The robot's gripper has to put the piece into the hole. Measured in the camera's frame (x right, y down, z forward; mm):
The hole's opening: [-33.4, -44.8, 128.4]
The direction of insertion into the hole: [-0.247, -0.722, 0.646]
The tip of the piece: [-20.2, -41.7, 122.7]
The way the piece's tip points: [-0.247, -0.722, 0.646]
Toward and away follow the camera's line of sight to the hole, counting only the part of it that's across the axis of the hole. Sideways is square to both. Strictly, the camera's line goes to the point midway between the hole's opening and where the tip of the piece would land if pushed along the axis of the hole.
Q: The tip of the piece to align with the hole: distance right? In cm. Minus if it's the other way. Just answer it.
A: -1.1
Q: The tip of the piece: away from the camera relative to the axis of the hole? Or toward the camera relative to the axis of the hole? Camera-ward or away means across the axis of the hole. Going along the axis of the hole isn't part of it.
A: toward
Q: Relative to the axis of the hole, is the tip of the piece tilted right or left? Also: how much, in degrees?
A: 0°
